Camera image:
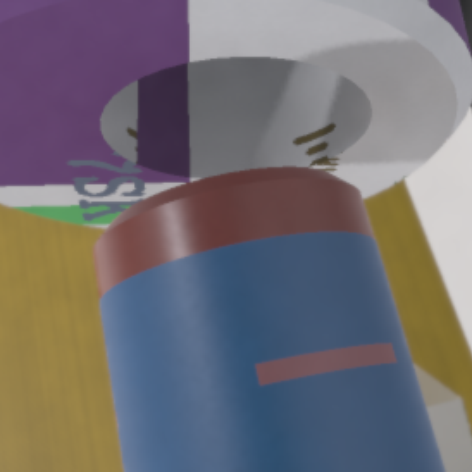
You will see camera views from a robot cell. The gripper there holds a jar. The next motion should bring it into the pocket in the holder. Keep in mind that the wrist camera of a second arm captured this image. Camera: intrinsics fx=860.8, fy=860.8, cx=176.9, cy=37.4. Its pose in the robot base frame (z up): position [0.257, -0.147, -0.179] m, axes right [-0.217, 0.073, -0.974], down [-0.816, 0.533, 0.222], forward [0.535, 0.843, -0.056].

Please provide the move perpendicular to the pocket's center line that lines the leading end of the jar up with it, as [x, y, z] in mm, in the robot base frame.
[-0.4, 1.8, -1.7]

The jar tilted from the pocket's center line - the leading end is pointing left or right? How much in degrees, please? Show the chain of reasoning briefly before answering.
Leading end at [224, 211]
20 mm back along its center line: [267, 406]
If it were straight, that would be at [233, 408]
The difference has a component of 34.4 px right
At about 10.3 px/mm, that's 34.4 / 10.3 = 3.3 mm
Its rear end leans asin(3.3 / 20) = 9° that way, so its leading end points left
Answer: 9° left

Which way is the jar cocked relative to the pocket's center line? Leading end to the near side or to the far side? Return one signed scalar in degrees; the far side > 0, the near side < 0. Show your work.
If it were straight, the jar would be seen about 69° from end-on
It's seen about 74° from end-on
Its rear end leans 74 - 69 = 5° to the far side, so its leading end points to the near side
Answer: -5

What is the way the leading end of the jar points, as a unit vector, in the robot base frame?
[1.00, -0.09, -0.03]

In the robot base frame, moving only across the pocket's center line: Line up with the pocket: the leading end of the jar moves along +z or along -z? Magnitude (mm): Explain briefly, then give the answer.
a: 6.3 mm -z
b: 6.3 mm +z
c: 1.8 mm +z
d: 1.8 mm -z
Move right ≈ 1.8 mm, along [-0.20, 0.00, -0.98]
Move to the far side ≈ 1.8 mm, along [0.00, 1.00, 0.00]
z: 1.8 × -0.98 + 1.8 × 0.0 = -1.8 mm
Answer: d

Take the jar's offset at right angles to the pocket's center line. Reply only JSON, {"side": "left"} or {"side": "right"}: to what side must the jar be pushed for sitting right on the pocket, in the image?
{"side": "right"}

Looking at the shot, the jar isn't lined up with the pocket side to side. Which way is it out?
Left

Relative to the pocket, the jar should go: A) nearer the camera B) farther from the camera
B

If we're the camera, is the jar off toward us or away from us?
toward us

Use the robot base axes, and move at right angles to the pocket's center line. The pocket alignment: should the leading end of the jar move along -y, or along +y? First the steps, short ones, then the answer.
Move right ≈ 1.8 mm, along [-0.20, 0.00, -0.98]
Move to the far side ≈ 1.8 mm, along [0.00, 1.00, 0.00]
y: 1.8 × 0.0 + 1.8 × 1.0 = 1.8 mm
Answer: +y

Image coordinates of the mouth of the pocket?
[235, 126]

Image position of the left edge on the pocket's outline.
[101, 132]

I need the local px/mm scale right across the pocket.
8.5

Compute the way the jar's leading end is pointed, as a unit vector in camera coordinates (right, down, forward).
[-0.19, -0.87, 0.46]

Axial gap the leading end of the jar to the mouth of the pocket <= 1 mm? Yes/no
no

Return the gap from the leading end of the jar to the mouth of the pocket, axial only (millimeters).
11.1

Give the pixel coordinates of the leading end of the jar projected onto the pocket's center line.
[240, 216]

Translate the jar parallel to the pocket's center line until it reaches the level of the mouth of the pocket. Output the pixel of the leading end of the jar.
[219, 120]
